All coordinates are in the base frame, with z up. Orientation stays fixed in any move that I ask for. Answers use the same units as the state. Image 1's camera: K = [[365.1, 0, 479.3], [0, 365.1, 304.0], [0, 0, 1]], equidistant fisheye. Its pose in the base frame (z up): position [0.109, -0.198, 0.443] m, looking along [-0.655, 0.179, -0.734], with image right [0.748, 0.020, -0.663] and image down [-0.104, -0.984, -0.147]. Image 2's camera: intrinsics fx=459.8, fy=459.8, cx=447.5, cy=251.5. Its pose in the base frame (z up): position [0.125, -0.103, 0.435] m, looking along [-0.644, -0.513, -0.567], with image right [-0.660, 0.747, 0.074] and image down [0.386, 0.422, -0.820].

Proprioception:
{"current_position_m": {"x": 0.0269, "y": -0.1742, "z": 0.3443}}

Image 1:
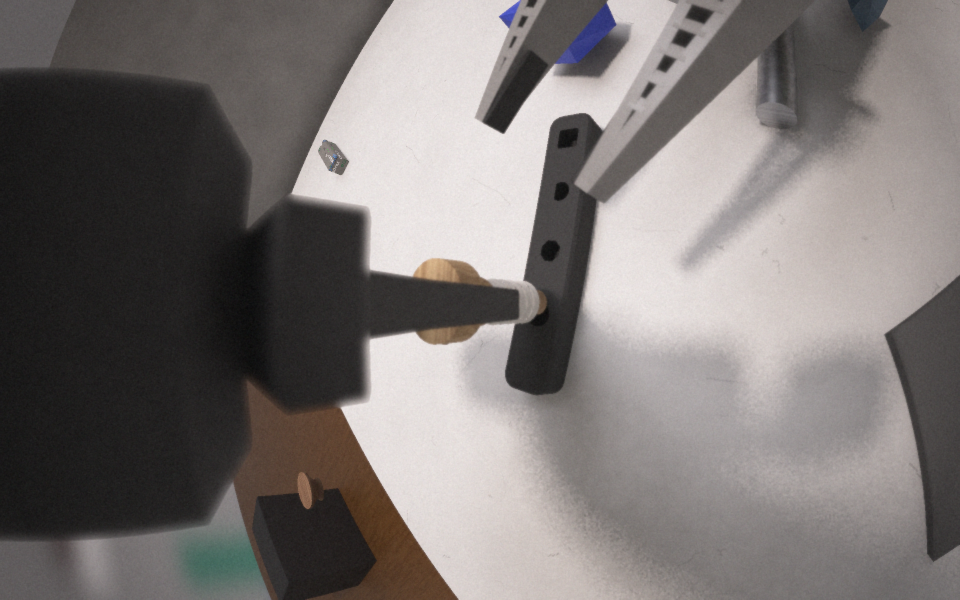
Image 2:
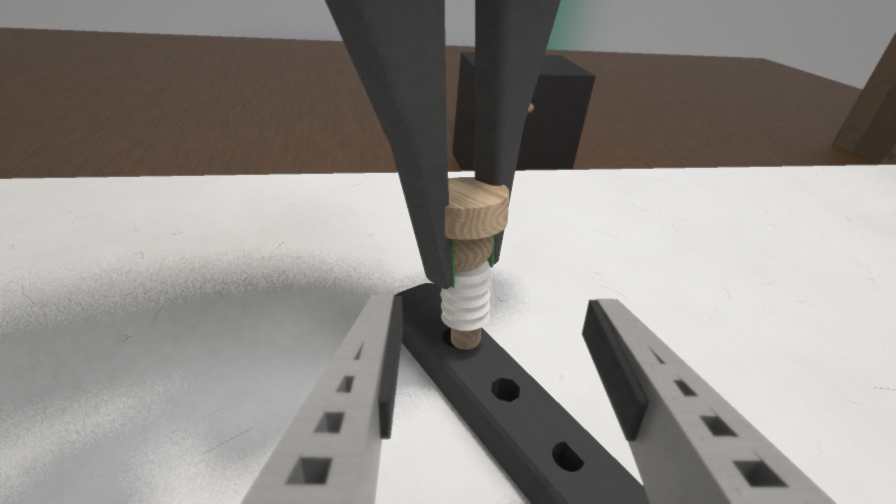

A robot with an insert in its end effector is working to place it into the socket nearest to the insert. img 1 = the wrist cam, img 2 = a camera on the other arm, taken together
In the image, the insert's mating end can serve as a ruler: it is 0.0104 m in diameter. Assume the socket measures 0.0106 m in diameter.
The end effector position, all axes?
{"x": 0.0269, "y": -0.1742, "z": 0.3443}
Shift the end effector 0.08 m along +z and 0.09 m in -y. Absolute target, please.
{"x": 0.0269, "y": -0.2642, "z": 0.4243}
